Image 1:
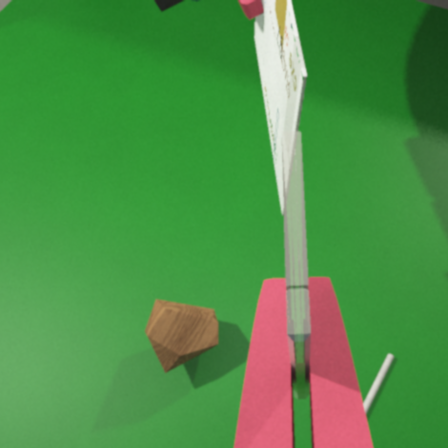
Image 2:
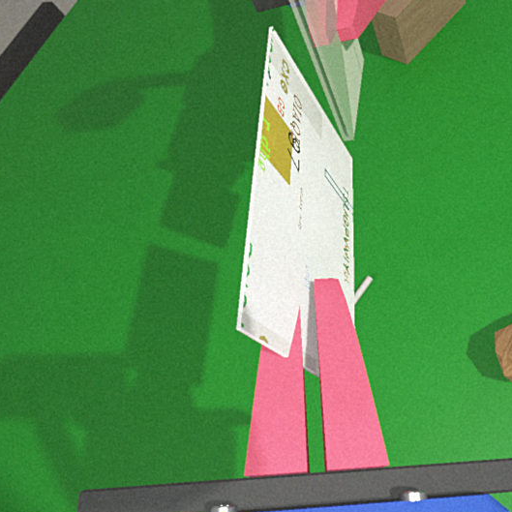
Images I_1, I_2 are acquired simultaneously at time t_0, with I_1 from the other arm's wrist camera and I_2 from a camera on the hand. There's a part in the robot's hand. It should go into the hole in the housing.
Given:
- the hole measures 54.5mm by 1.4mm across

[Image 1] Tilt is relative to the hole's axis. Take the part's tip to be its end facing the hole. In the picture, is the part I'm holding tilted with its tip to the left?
No

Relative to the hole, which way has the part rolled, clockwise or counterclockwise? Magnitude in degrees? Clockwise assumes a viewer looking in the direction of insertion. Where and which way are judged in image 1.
counterclockwise, 8 degrees

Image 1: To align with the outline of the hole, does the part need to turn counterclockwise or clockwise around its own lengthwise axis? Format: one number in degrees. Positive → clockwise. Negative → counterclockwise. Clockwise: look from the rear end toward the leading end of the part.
+8

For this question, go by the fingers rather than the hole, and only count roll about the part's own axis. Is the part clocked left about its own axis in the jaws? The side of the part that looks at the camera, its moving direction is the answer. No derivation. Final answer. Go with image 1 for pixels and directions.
no

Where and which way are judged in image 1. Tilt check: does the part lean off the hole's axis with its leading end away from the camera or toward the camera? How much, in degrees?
toward, 1 degree

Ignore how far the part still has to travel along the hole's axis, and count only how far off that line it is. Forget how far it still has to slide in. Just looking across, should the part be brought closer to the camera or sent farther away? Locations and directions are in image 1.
farther away
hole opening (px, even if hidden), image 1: [294, 208]
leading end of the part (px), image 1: [292, 159]
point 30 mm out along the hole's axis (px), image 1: [290, 121]
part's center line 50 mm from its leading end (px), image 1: [270, 36]
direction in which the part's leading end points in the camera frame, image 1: [0.17, 0.90, -0.40]
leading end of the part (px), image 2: [317, 102]
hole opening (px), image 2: [325, 77]
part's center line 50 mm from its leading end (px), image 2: [312, 237]
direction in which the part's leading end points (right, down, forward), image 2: [0.01, -0.89, 0.45]
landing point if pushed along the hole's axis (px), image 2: [322, 71]
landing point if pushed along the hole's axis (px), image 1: [294, 202]
